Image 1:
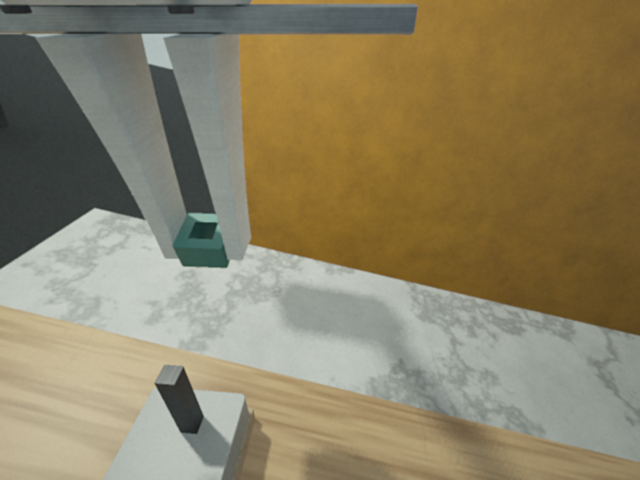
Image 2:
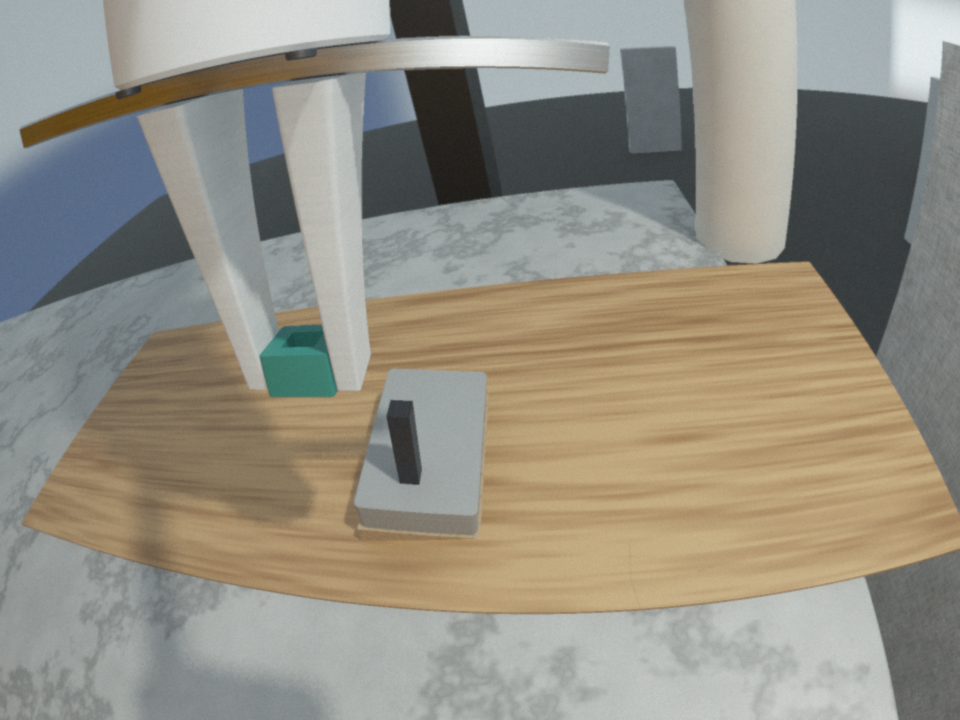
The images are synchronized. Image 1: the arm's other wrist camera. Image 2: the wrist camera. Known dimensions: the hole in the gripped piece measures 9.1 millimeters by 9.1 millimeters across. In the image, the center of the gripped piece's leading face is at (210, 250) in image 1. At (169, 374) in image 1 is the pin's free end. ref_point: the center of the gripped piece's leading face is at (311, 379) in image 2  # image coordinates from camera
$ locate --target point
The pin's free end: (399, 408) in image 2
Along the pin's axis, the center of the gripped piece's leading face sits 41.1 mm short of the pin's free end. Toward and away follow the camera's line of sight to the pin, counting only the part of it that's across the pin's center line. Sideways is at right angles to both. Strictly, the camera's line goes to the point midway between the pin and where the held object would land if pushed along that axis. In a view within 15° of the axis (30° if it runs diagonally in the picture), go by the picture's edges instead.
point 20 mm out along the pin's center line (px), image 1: (154, 342)
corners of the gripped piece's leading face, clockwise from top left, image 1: (195, 233), (237, 235), (227, 269), (181, 267)
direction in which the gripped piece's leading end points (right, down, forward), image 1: [-0.02, 0.68, 0.73]
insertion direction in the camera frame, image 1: [0.00, 0.83, 0.56]
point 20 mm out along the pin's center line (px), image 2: (393, 366)
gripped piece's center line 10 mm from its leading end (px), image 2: (304, 345)
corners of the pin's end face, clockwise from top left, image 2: (390, 399), (412, 400), (409, 417), (386, 416)
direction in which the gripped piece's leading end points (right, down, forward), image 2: [0.03, 0.89, 0.46]
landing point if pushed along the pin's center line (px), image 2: (341, 473)
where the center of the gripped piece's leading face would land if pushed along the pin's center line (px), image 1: (227, 319)

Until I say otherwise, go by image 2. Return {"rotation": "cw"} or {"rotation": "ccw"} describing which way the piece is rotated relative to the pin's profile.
{"rotation": "ccw"}

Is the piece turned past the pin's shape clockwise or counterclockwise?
counterclockwise

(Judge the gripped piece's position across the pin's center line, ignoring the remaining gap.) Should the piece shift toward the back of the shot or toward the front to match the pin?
Toward the back

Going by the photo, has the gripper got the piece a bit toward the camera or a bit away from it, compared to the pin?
A bit toward the camera, 22.7 mm.

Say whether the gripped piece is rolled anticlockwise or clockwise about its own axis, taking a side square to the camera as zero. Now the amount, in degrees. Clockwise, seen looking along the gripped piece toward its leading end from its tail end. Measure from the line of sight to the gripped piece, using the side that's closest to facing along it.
23 degrees clockwise

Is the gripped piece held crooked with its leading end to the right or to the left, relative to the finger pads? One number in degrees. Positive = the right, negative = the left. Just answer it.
2

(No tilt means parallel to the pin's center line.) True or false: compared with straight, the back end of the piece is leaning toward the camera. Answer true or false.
false

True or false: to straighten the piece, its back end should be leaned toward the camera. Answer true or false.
true

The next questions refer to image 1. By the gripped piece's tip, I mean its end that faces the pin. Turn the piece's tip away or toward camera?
toward

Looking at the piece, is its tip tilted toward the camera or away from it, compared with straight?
away
